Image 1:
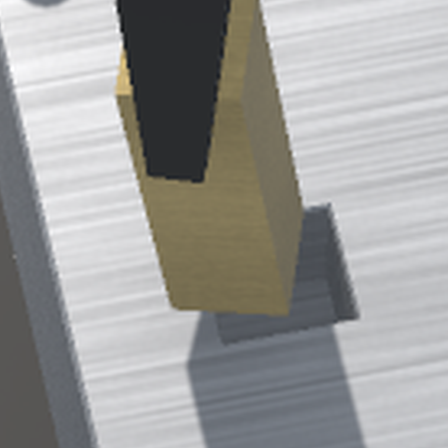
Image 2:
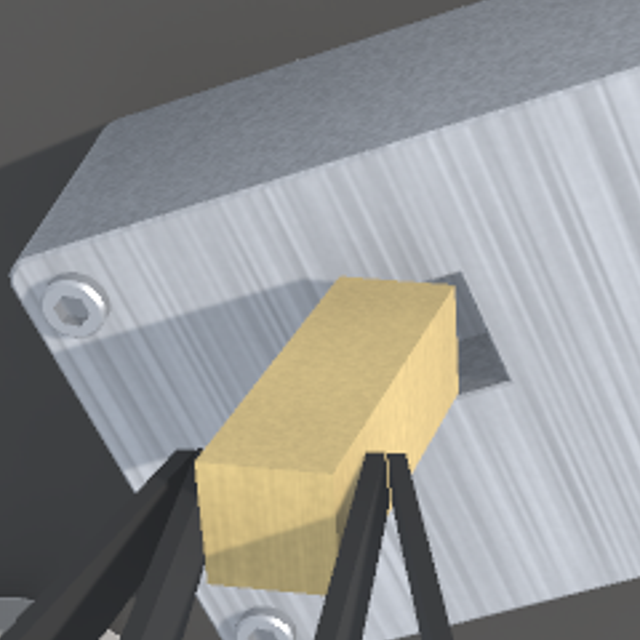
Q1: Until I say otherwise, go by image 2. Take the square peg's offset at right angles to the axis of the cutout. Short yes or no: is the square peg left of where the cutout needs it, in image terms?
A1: Yes
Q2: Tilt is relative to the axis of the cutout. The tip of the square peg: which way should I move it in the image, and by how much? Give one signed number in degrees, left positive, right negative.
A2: 7.5°
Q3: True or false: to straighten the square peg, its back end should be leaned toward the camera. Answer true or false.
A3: false
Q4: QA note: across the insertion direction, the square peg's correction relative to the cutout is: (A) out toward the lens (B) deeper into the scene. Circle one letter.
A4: B
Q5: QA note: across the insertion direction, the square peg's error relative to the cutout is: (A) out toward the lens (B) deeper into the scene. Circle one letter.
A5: A
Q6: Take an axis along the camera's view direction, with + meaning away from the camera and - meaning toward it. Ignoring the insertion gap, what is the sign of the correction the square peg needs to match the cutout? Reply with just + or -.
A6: +
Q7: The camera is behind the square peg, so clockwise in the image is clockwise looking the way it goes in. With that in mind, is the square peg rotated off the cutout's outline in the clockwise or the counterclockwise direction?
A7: It's rotated off in the clockwise direction.
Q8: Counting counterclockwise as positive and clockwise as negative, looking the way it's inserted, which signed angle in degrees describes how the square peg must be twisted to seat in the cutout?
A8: 19.8°
